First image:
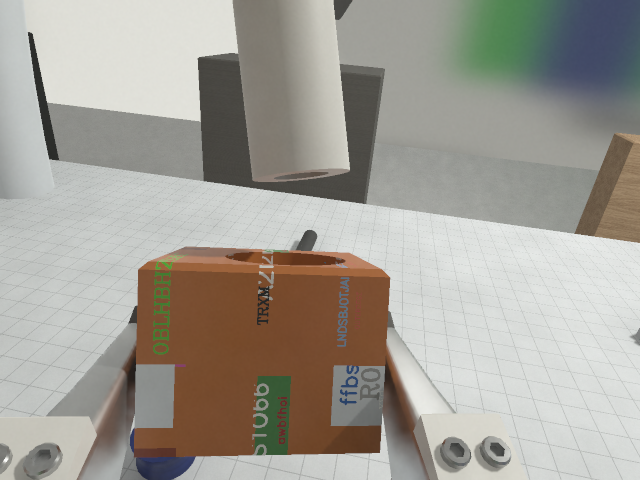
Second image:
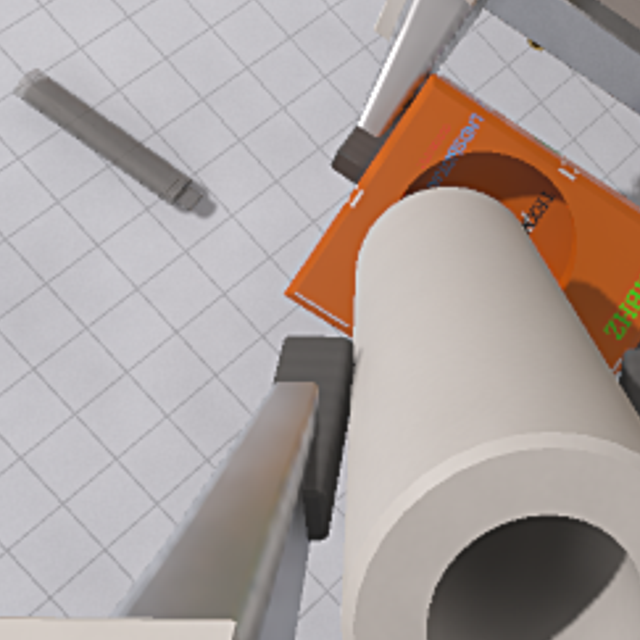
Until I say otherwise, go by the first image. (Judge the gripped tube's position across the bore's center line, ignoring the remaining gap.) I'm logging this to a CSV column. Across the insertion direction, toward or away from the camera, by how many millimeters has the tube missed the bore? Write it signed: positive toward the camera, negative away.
-4.0
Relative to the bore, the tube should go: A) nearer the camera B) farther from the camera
A
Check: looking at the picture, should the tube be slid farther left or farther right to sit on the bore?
Farther left
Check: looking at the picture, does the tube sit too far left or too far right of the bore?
Too far right
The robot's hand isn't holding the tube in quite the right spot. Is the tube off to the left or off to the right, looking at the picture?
It's off to the right.
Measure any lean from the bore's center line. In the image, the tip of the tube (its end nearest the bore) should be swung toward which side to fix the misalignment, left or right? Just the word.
left
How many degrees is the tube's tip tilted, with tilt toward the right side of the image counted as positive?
8.7°
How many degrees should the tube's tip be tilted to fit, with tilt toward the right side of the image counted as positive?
-8.7°
